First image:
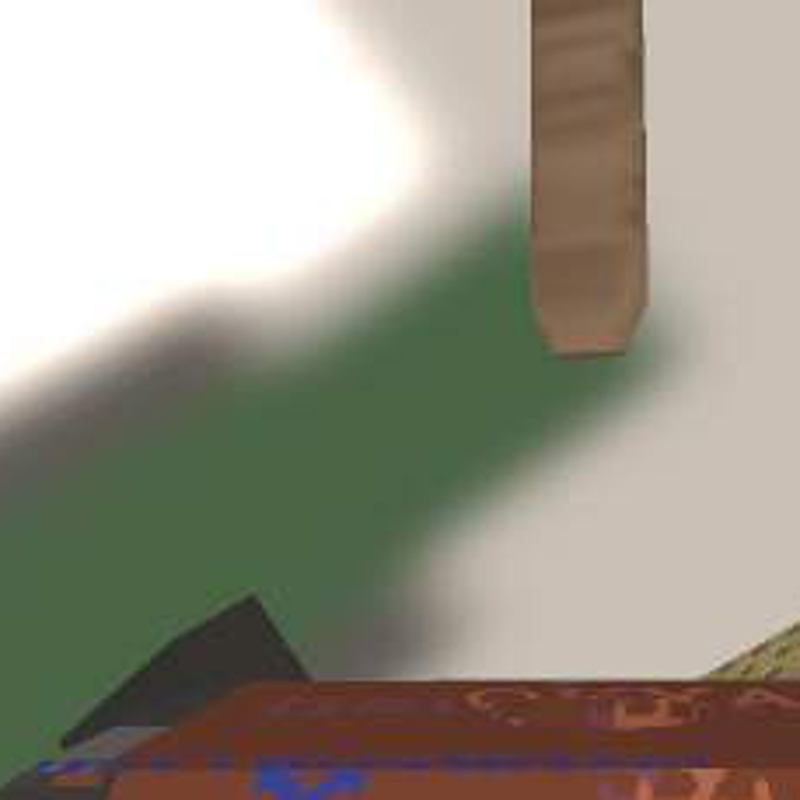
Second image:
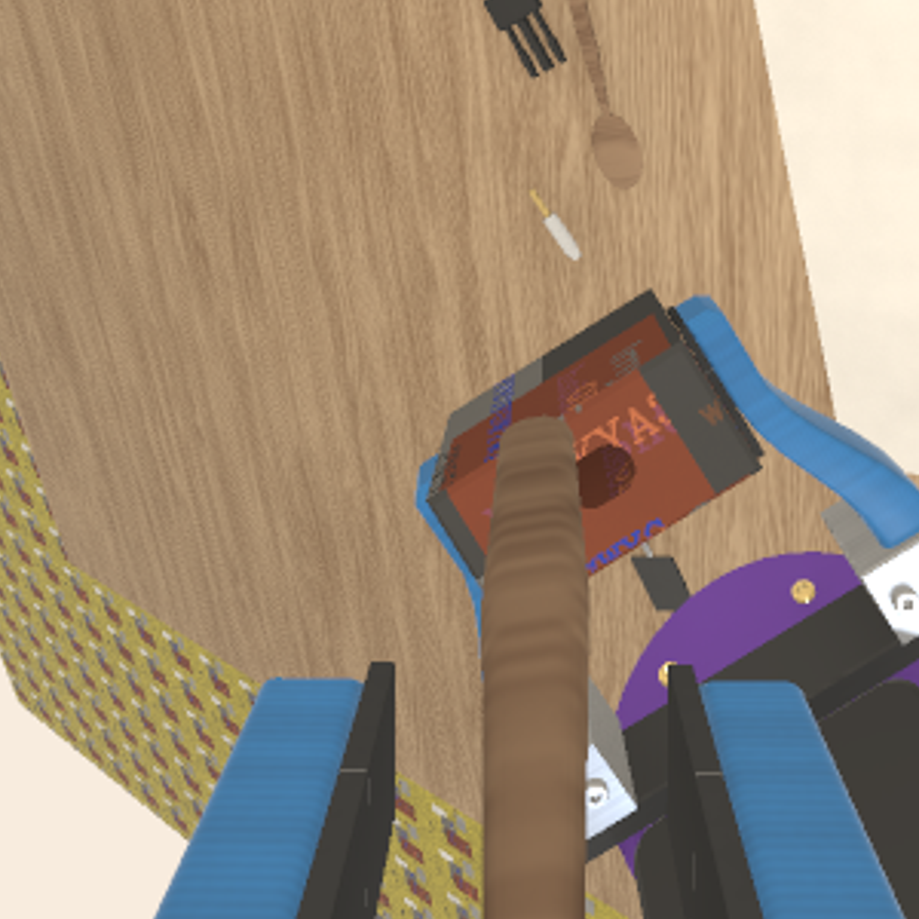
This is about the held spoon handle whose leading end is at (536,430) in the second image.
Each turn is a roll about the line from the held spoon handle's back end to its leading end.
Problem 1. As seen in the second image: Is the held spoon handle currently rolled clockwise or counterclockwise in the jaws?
counterclockwise

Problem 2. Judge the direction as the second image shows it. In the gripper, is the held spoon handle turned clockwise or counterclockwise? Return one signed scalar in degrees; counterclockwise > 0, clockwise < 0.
10.3
